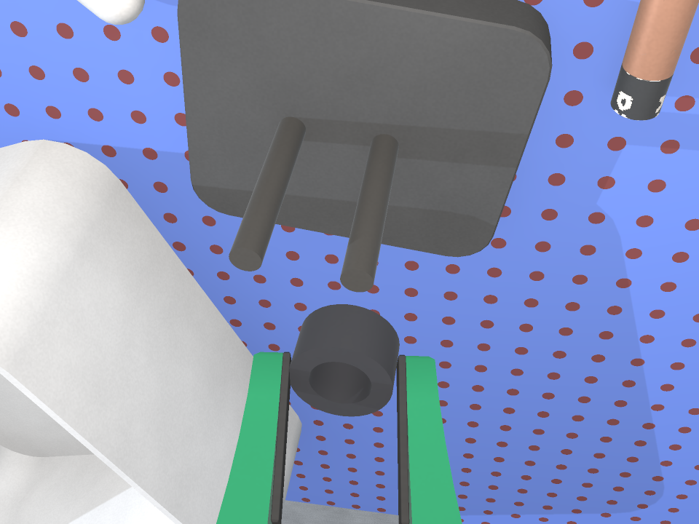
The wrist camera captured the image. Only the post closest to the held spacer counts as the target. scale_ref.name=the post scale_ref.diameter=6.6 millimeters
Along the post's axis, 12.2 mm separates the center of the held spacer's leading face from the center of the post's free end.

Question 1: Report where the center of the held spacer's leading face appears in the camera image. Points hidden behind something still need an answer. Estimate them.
[350, 339]

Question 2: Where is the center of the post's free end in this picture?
[356, 281]

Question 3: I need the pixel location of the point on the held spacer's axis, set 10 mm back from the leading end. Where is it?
[340, 381]

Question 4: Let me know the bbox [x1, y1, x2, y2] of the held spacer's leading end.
[301, 303, 399, 372]

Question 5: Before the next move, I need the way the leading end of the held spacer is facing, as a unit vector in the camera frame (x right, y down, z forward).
[0.16, -0.65, 0.74]

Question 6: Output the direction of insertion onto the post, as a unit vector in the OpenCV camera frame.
[0.16, -0.72, 0.67]

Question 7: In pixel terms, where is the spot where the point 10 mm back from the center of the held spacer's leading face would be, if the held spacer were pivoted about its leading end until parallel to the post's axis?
[340, 384]

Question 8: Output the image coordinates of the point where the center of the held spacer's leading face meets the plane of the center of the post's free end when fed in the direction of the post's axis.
[359, 289]

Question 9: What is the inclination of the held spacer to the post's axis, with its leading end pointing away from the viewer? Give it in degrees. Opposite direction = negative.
6

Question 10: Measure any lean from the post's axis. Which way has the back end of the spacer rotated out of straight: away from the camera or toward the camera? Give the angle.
Toward the camera, 6°

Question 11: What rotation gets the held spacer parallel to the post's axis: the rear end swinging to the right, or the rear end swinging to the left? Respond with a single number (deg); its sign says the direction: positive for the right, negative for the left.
1

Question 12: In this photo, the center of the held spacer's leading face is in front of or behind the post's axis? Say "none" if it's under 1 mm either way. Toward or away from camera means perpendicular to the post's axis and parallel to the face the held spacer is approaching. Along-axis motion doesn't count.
behind

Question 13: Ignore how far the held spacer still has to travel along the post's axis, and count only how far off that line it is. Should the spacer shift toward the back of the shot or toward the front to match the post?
Toward the front
